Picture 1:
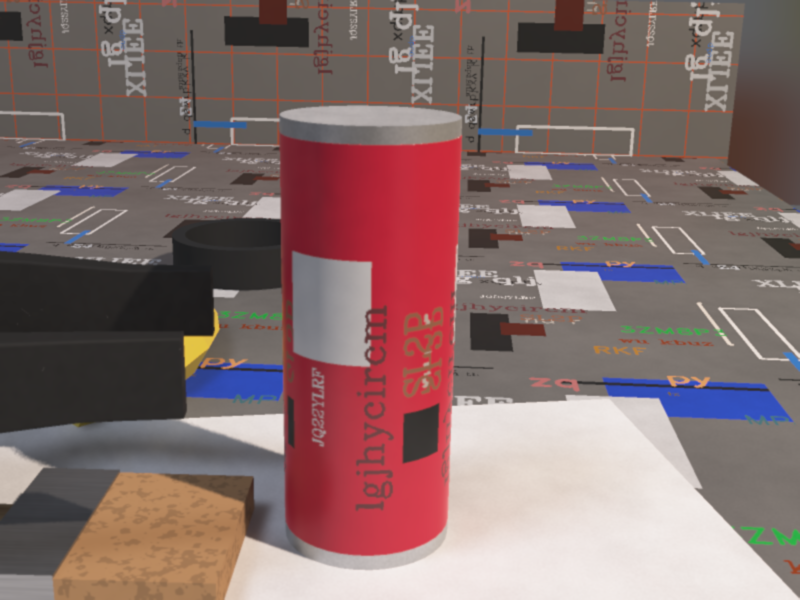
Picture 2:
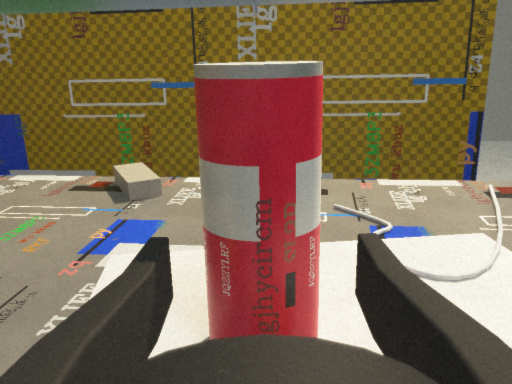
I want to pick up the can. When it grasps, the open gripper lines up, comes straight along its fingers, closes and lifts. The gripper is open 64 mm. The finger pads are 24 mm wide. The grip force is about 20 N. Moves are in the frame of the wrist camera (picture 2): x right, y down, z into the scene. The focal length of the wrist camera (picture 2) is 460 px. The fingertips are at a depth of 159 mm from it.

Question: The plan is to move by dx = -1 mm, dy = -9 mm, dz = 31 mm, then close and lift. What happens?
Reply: It slips out as the fingers close.

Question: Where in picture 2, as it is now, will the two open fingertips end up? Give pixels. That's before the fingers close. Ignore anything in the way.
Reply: [182, 235] and [337, 232]

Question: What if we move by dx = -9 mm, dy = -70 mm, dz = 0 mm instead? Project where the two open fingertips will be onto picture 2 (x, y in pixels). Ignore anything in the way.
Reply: [145, 67] and [330, 63]
